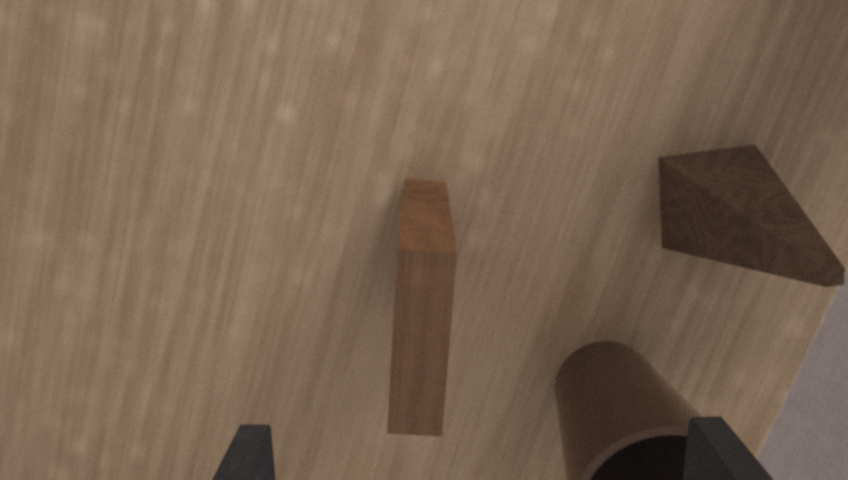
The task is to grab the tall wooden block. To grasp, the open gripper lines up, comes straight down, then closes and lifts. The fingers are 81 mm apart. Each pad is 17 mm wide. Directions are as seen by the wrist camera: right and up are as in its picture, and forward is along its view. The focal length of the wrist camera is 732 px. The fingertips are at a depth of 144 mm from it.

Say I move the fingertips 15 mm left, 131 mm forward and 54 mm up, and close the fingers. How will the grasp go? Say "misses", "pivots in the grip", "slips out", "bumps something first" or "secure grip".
secure grip

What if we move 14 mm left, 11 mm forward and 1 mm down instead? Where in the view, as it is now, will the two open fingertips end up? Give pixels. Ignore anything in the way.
(218, 446) and (601, 439)

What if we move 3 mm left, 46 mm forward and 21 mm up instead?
(299, 325) and (611, 319)

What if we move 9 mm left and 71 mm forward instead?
(292, 386) and (569, 381)
